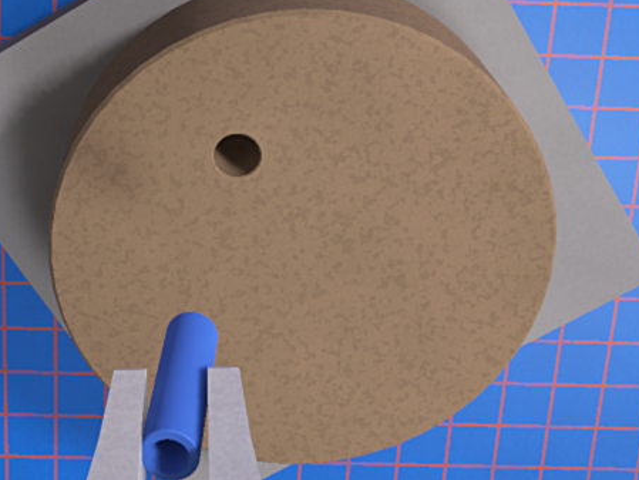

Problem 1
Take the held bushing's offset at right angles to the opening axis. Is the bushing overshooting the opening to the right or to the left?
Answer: left
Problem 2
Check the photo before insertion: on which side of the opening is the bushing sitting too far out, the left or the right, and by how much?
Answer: The left, 7.8 mm
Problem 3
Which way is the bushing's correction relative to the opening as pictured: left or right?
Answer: Right
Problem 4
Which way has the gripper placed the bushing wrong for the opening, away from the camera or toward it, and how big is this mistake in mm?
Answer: Away from the camera, 16.0 mm.
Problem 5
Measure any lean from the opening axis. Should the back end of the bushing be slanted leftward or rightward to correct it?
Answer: It should be slanted rightward.
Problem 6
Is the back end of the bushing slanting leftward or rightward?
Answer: It slants leftward.
